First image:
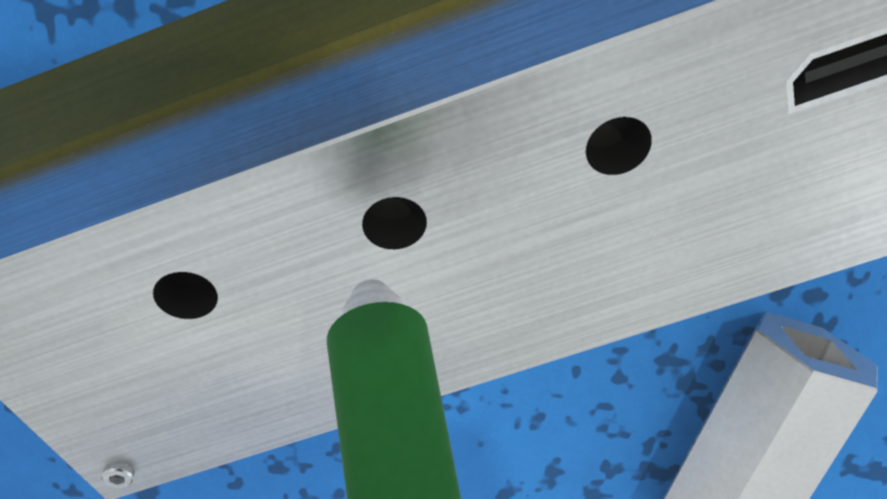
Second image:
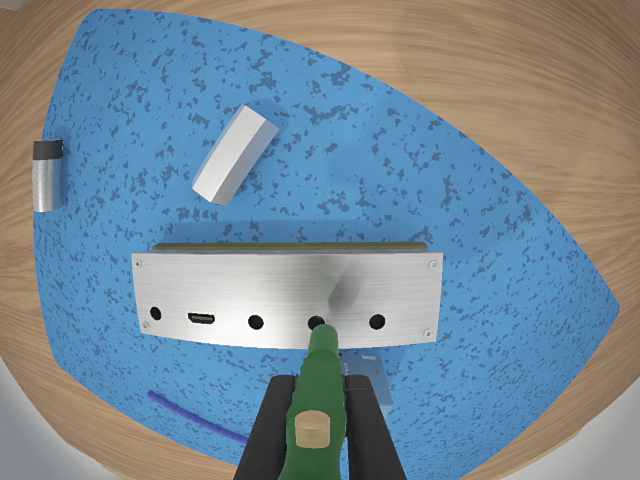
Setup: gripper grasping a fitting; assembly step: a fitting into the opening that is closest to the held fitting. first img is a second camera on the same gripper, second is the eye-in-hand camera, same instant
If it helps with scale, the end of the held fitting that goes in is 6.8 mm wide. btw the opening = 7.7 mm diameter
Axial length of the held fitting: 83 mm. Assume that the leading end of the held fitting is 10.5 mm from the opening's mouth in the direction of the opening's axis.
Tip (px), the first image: (370, 291)
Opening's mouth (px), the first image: (394, 223)
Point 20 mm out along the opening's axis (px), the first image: (406, 342)
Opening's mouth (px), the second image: (316, 323)
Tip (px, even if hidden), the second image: (324, 332)
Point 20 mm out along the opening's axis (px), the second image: (315, 342)
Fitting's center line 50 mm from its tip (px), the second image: (319, 390)
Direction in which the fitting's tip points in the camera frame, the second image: [0.04, 0.08, 1.00]
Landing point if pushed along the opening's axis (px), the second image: (324, 323)
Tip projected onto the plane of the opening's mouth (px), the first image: (367, 233)

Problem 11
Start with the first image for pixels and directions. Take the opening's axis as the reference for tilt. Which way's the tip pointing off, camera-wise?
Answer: Toward the camera.

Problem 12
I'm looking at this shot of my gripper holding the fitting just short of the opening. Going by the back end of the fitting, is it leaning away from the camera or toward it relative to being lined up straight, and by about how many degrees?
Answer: Away from the camera, 6°

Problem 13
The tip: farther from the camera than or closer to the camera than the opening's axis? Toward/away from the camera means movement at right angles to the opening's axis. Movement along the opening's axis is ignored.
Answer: Farther

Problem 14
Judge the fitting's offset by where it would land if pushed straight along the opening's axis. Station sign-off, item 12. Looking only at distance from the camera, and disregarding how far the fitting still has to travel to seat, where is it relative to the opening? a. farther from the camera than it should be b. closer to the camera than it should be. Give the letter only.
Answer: a

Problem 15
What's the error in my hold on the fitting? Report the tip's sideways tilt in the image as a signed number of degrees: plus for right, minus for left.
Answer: -4°

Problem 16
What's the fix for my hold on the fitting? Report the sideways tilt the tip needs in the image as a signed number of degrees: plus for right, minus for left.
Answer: 4°

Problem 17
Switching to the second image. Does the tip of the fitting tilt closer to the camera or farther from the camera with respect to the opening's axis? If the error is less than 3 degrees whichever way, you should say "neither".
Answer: Farther

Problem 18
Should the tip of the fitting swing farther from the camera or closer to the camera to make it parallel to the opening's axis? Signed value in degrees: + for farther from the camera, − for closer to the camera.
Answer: -8
